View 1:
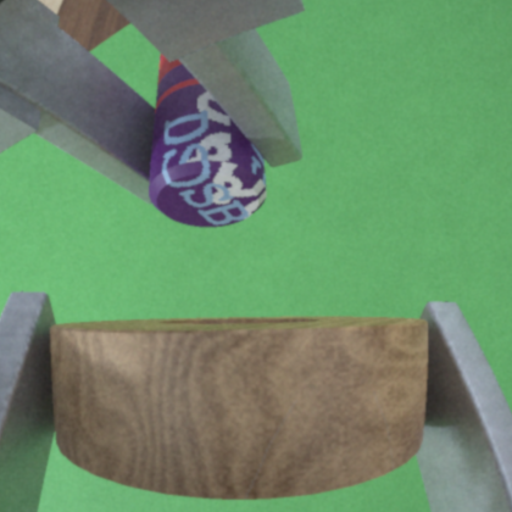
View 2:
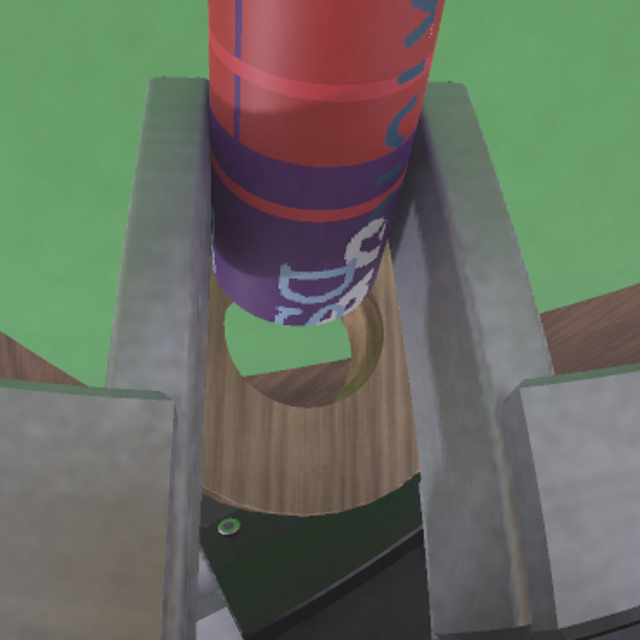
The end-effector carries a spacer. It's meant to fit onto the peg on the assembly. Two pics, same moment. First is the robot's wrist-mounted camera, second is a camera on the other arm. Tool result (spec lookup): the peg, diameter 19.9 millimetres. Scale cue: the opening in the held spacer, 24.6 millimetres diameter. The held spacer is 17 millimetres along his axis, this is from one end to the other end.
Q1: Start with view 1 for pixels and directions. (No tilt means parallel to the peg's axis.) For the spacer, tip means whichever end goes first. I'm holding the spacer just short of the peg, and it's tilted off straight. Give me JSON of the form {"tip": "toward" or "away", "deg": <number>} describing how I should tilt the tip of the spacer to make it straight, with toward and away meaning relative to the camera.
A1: {"tip": "away", "deg": 18.8}
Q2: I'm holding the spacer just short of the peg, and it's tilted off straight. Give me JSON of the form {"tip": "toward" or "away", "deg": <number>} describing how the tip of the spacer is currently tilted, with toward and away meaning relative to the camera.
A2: {"tip": "toward", "deg": 18.8}
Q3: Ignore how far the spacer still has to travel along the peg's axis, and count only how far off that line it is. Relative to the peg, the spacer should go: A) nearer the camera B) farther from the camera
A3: A
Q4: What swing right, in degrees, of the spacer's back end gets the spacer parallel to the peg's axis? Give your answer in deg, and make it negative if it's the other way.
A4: -0.8
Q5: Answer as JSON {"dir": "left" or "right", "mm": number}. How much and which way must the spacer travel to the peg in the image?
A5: {"dir": "left", "mm": 4.9}
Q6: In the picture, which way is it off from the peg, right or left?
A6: right
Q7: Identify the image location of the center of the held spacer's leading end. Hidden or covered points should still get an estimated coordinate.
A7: (239, 320)
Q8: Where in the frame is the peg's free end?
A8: (207, 203)
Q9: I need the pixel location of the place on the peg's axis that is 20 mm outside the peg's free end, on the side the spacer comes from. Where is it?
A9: (206, 317)
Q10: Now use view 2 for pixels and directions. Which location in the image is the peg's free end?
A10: (294, 263)
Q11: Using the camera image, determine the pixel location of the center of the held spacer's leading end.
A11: (306, 327)
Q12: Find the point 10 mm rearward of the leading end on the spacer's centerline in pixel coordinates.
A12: (291, 342)
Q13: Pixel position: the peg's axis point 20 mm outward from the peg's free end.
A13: (282, 347)
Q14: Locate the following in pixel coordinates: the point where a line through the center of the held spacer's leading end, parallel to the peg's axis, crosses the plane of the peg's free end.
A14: (322, 241)
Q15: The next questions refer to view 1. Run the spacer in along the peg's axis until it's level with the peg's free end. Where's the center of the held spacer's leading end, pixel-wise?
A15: (236, 207)
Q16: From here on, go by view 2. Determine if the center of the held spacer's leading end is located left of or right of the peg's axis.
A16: right
